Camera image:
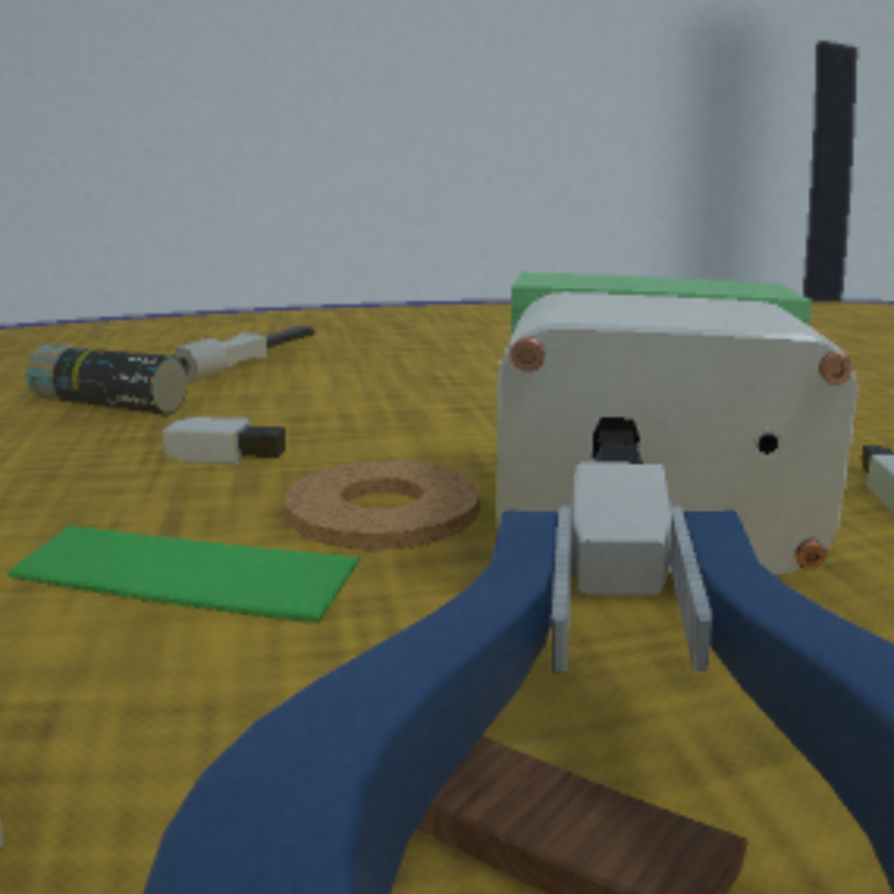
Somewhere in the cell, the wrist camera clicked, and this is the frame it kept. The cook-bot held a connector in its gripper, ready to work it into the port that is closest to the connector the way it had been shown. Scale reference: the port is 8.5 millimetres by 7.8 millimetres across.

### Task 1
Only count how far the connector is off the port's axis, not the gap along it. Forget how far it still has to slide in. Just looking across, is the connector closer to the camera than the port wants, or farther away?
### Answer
farther away
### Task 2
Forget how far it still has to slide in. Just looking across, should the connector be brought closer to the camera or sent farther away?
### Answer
closer
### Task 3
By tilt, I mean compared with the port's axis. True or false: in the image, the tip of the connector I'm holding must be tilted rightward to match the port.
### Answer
False
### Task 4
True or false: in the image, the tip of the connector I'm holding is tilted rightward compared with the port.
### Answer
True
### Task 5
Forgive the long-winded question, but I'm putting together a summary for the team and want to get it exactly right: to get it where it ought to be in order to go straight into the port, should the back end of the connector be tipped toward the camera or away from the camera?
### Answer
Toward
